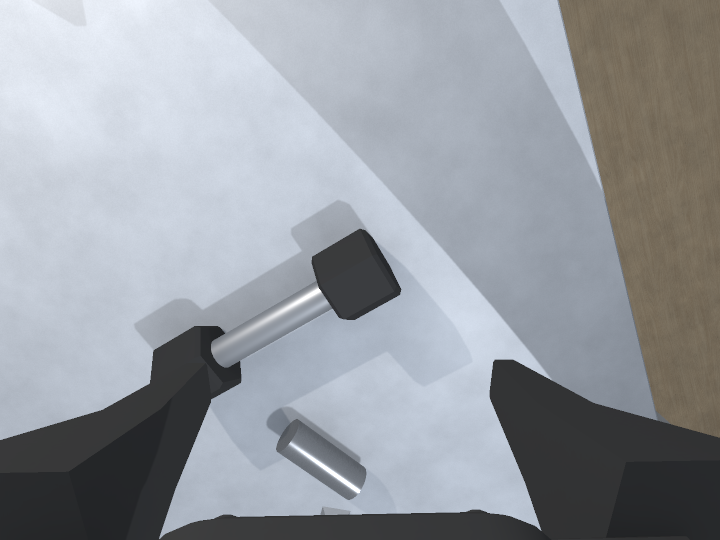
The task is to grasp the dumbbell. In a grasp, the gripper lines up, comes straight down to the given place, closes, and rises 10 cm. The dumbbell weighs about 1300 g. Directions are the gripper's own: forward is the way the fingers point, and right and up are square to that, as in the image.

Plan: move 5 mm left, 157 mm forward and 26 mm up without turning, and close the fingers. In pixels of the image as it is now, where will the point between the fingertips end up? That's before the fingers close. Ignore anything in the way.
(342, 205)

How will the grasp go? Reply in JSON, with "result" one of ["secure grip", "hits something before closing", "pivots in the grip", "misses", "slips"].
{"result": "misses"}

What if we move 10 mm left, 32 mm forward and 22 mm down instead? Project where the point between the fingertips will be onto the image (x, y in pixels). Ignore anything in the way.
(324, 382)

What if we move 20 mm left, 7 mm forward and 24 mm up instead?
(281, 293)

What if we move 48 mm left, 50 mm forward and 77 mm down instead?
(249, 461)
